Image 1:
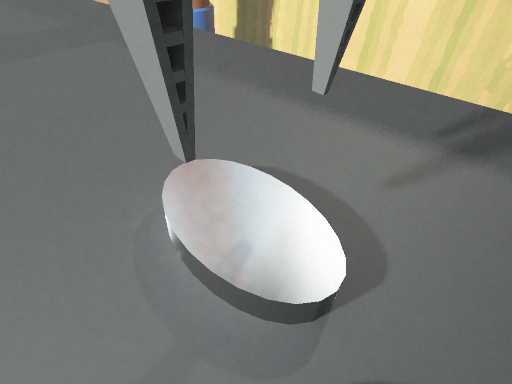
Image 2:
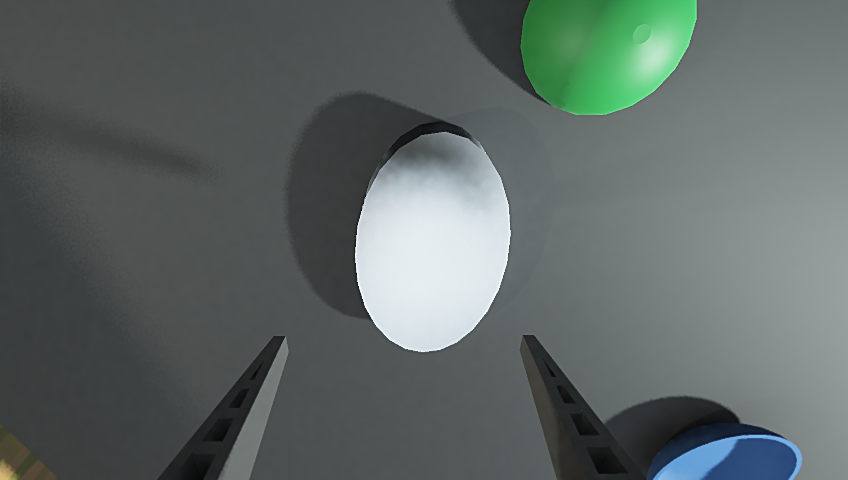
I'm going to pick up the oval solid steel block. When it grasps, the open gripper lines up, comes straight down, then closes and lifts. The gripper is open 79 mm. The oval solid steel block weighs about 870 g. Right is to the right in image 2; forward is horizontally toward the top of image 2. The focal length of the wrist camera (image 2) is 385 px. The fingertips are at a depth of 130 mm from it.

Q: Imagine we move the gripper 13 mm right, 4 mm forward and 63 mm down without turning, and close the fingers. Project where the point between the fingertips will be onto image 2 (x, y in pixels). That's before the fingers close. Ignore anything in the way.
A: [433, 241]

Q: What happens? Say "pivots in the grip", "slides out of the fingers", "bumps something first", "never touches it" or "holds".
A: holds
